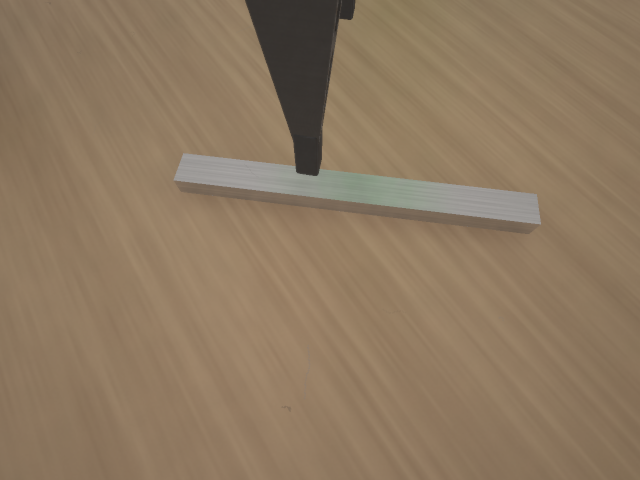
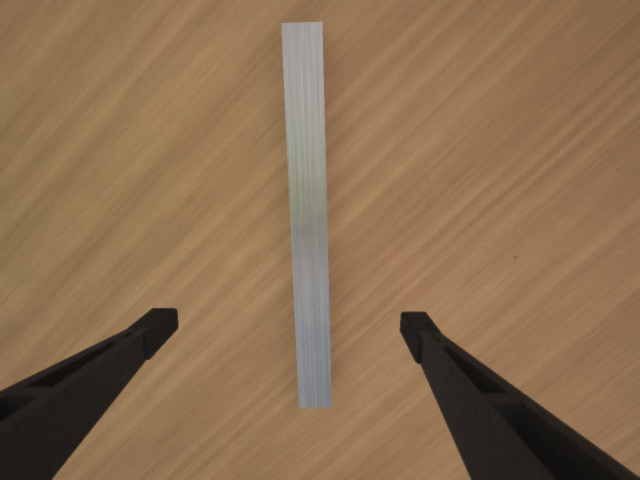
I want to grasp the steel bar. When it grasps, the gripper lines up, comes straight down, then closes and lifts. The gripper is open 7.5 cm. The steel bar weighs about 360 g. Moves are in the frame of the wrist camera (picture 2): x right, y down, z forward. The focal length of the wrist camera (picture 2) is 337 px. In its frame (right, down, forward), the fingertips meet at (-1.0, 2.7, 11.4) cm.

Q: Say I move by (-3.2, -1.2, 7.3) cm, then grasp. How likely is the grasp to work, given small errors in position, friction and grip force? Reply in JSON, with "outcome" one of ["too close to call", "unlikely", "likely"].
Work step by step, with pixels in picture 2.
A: Open fingertips: (176, 266) and (310, 268)
Their height above the table: 0.3 cm
Way in: a finger hits the steel bar at (312, 278).
Answer: {"outcome": "unlikely"}

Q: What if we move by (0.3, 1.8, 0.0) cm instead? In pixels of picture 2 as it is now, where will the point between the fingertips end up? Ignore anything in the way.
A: (296, 371)

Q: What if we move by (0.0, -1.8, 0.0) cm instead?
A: (289, 266)

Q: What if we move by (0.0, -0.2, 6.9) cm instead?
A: (300, 286)

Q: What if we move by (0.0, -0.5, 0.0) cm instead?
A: (289, 306)

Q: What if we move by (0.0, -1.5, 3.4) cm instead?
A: (296, 267)

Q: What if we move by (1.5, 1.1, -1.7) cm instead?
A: (336, 372)
